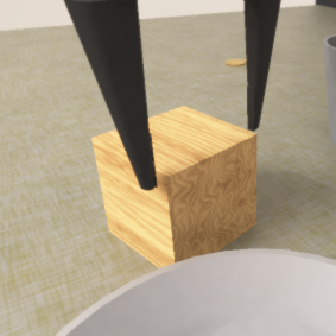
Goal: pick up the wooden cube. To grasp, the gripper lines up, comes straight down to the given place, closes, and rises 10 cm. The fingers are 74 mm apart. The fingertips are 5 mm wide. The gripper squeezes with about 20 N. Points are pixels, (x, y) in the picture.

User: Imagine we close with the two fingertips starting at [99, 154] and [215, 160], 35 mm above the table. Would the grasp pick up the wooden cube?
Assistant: No
